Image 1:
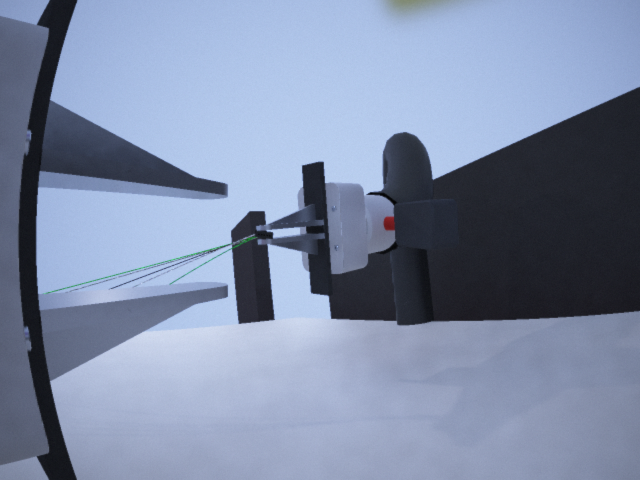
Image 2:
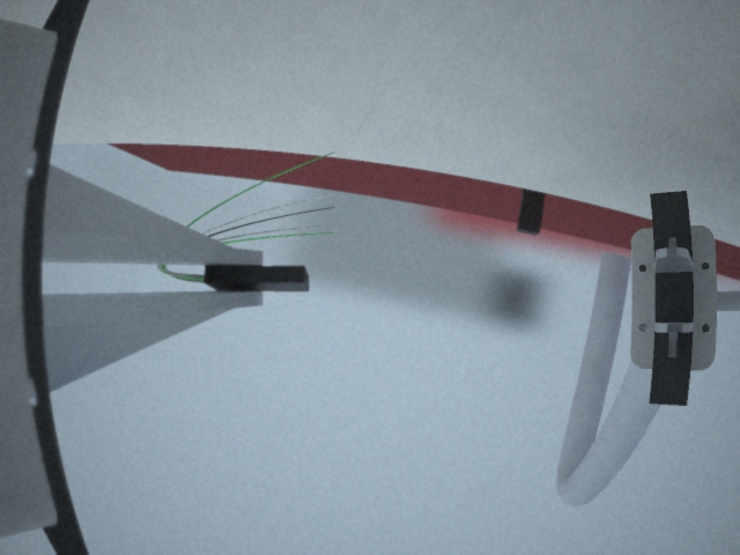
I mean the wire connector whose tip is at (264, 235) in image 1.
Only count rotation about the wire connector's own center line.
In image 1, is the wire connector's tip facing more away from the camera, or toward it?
toward
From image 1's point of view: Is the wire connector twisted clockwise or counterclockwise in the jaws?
clockwise
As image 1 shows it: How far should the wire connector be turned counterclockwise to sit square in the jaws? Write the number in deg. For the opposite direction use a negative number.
11.7
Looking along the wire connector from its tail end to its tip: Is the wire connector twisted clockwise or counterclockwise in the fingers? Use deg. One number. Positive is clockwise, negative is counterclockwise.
-11.7
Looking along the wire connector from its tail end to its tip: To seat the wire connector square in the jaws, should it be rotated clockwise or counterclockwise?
clockwise
